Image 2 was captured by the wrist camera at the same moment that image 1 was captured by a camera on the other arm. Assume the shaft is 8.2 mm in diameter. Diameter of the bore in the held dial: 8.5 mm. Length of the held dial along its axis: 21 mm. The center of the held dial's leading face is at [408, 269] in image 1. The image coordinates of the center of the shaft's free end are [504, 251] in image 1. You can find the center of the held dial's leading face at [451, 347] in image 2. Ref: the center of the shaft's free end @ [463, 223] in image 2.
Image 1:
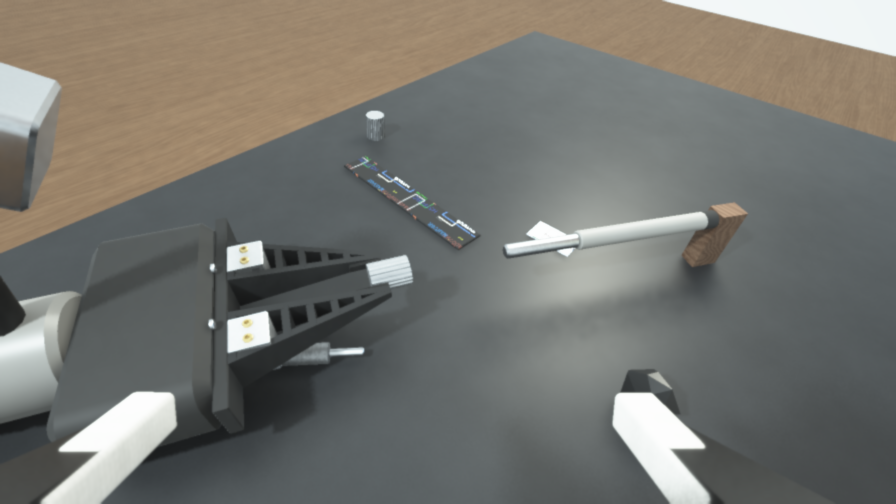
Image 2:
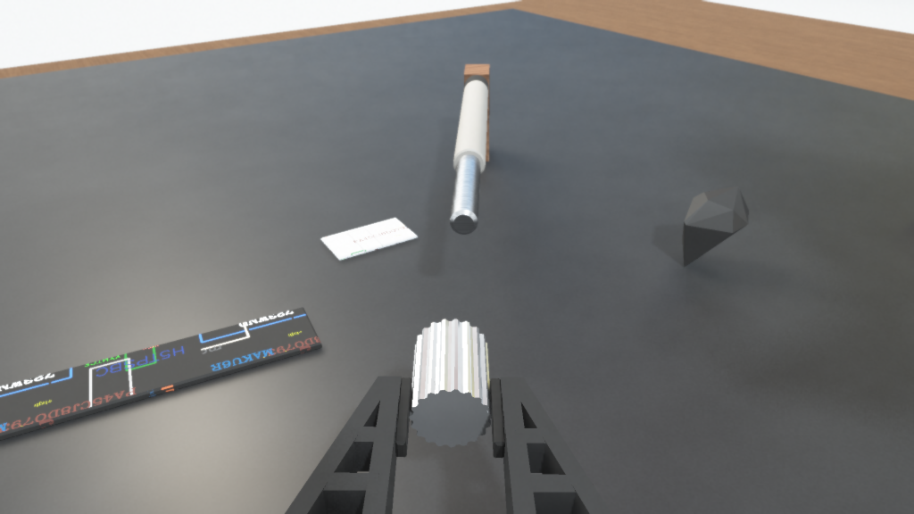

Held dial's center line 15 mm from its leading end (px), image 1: [381, 276]
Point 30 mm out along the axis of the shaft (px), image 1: [453, 259]
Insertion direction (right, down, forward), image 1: [0.96, -0.15, 0.25]
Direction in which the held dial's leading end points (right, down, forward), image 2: [0.00, -0.54, 0.84]
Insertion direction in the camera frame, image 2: [0.05, -0.50, 0.87]
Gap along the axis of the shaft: 54.8 mm
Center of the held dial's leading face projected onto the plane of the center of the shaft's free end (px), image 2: [462, 231]
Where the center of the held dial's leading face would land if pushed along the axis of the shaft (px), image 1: [503, 254]

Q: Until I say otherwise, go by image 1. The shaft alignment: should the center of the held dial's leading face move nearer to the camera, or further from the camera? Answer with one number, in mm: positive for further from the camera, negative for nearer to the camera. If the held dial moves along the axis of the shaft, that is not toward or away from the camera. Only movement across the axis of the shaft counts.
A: -2.0

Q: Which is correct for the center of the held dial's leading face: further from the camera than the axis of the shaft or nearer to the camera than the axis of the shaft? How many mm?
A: 2.0 mm further

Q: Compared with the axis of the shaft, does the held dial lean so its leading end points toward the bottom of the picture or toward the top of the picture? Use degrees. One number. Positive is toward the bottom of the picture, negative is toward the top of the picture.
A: -4

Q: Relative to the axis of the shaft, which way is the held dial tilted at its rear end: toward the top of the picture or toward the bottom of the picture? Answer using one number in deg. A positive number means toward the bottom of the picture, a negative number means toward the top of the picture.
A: 4
